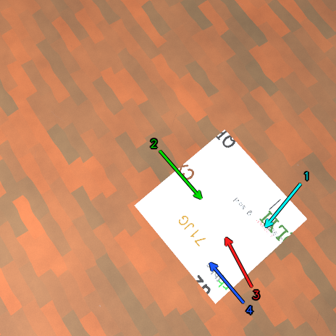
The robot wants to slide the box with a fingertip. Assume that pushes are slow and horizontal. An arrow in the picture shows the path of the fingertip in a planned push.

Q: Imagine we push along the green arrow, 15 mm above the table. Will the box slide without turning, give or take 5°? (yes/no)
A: yes
